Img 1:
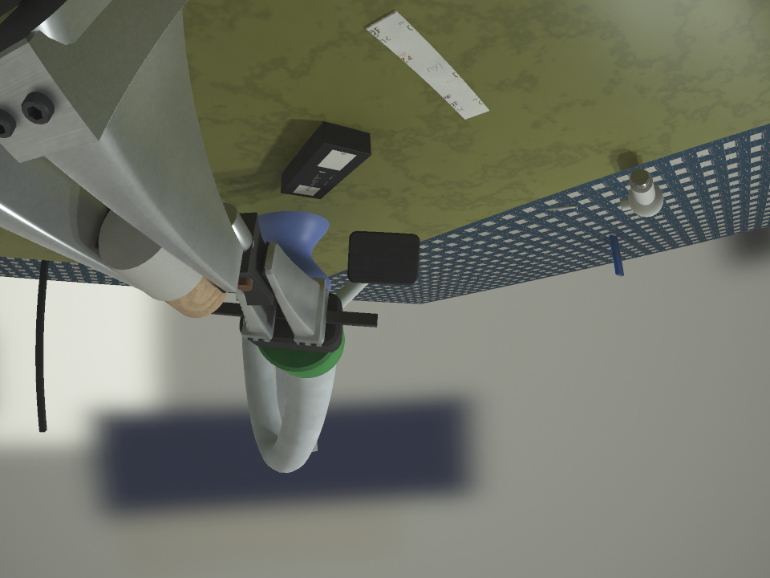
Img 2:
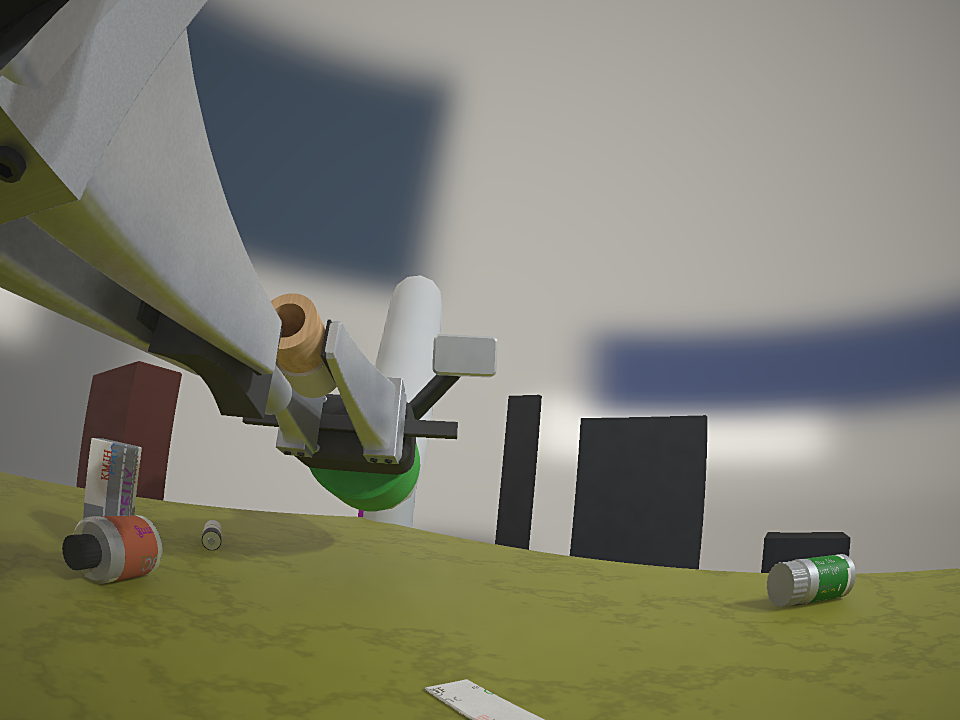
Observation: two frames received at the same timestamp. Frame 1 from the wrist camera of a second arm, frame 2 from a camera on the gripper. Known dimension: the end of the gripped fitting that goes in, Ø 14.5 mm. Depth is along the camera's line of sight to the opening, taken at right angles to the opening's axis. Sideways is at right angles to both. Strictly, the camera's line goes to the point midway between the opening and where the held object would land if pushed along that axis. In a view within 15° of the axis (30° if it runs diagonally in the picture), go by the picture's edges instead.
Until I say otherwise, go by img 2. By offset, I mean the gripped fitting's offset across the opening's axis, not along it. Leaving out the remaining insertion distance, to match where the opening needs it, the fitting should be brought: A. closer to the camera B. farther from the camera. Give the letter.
B

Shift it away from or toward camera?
Away

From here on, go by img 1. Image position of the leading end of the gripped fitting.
(220, 217)

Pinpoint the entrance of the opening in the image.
(200, 286)

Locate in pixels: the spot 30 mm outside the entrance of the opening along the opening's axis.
(229, 312)

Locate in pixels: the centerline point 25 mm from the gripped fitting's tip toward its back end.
(240, 246)

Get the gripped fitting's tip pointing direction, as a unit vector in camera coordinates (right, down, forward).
[0.00, -0.37, -0.93]

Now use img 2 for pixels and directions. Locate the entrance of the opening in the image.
(286, 320)

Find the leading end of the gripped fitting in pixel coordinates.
(273, 395)

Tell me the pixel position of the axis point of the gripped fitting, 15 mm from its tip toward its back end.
(257, 377)

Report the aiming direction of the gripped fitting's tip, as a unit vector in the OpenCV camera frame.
[-0.05, 0.43, 0.90]

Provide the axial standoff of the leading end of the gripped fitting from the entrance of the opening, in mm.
1.9

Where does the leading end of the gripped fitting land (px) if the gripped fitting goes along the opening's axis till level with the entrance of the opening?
(274, 397)

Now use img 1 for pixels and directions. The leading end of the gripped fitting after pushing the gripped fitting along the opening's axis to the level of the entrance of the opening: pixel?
(219, 214)

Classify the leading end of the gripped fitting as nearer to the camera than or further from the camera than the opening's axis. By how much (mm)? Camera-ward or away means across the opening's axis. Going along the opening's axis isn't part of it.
20.0 mm further

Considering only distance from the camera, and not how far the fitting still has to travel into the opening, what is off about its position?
It is too far from the camera
